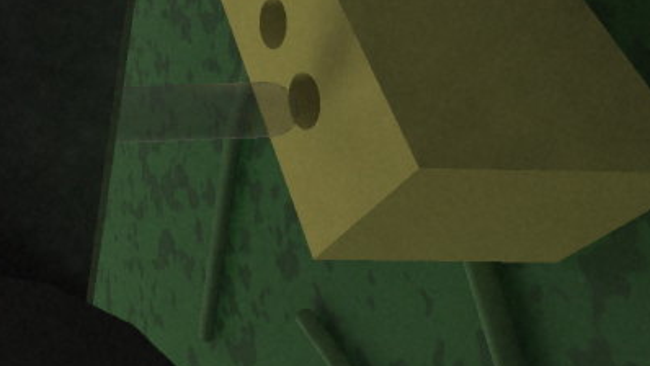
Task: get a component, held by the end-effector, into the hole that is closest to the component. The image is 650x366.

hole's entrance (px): (303, 100)
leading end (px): (294, 108)
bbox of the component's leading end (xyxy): [287, 95, 301, 120]
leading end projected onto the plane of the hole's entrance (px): (310, 108)

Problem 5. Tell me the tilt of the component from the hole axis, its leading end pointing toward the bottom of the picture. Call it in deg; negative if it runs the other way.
-3

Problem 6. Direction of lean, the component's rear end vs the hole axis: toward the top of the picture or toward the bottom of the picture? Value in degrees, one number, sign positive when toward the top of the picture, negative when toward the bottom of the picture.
-3

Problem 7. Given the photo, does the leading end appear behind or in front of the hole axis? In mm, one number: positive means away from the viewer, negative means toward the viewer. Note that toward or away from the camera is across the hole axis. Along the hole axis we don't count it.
-2

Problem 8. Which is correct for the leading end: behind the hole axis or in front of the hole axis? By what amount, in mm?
in front, 2 mm
